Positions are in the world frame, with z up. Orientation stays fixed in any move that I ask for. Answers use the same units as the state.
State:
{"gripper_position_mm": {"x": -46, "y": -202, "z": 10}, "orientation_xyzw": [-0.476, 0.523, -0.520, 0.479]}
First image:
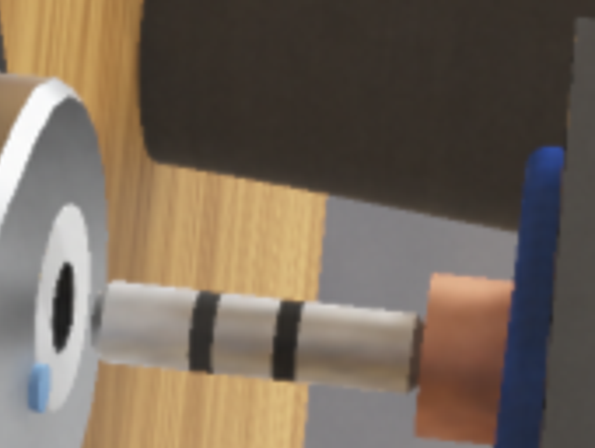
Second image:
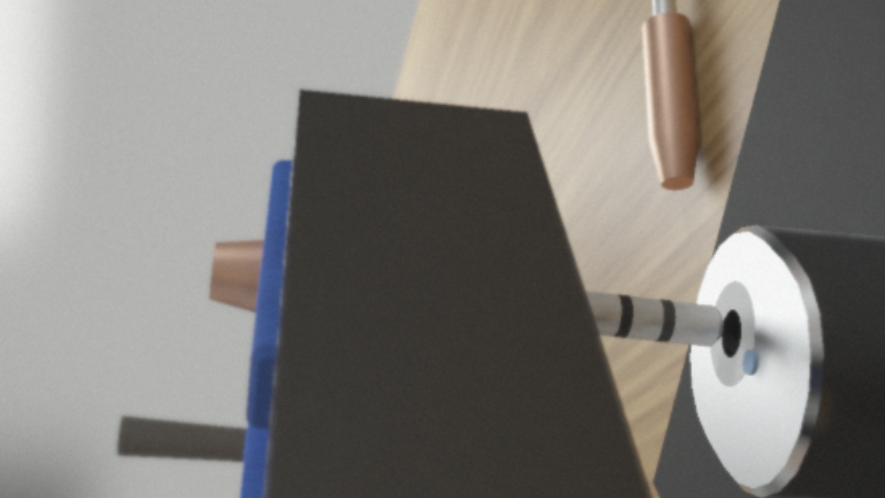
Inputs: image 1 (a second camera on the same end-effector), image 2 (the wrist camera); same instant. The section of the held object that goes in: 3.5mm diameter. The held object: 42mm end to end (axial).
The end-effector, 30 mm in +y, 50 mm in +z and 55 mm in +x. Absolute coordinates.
{"x": 9, "y": -172, "z": 60}

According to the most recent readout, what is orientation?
[-0.476, 0.523, -0.520, 0.479]

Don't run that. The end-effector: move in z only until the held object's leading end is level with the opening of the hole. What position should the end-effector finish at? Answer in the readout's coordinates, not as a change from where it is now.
{"x": -46, "y": -202, "z": 9}
